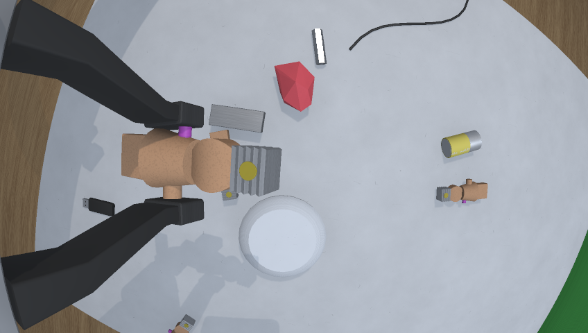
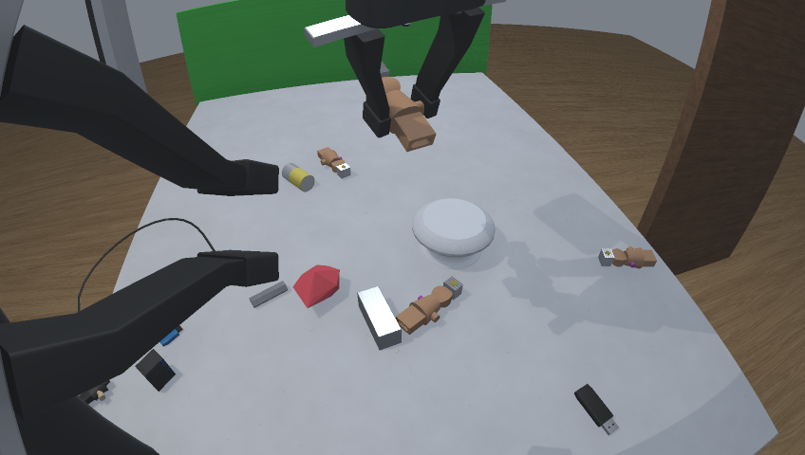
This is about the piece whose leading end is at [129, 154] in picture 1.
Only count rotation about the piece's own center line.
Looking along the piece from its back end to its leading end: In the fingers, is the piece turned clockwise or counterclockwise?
Counterclockwise
